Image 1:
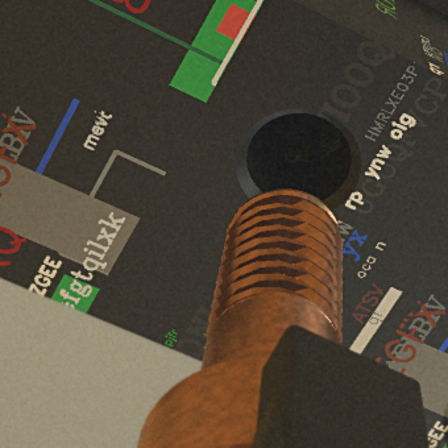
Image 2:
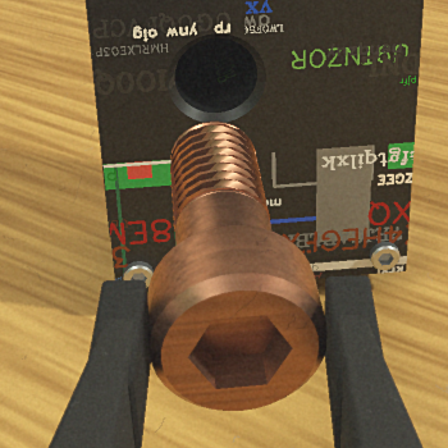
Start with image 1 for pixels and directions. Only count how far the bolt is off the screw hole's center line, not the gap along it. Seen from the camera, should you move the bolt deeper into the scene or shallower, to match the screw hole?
Deeper
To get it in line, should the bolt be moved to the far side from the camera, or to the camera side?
To the far side from the camera, 4.0 mm.
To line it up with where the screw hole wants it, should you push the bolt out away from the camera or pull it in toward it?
Push out
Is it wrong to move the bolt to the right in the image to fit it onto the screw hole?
No
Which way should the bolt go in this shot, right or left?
It should go right.
